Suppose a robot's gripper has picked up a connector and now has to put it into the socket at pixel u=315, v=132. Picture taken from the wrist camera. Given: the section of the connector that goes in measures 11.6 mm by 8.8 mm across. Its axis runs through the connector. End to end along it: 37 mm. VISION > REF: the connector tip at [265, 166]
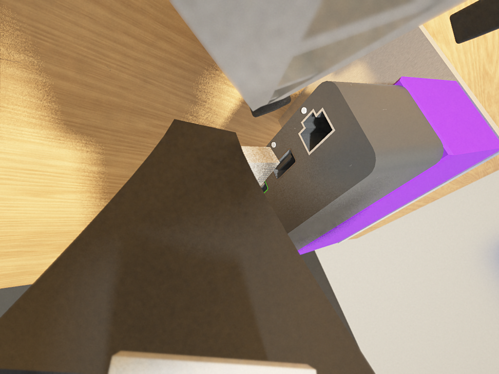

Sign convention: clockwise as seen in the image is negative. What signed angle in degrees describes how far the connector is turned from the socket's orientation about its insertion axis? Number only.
9
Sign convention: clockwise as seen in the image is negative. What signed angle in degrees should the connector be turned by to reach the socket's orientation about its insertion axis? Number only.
-9
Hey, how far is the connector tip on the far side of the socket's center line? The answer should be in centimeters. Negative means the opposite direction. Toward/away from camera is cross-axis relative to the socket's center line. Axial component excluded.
1.09
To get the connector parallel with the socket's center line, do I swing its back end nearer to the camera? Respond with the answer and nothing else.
no
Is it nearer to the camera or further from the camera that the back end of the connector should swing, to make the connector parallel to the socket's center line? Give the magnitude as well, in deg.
7° further
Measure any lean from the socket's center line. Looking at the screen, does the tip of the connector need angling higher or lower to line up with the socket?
Higher
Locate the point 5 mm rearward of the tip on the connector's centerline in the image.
[254, 166]
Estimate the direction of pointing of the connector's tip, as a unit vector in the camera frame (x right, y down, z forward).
[0.74, -0.05, 0.67]
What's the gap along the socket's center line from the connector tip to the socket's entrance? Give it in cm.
1.28 cm
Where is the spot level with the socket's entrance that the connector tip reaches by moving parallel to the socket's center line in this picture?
[294, 163]
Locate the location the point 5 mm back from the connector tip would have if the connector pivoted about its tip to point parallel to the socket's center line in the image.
[253, 168]
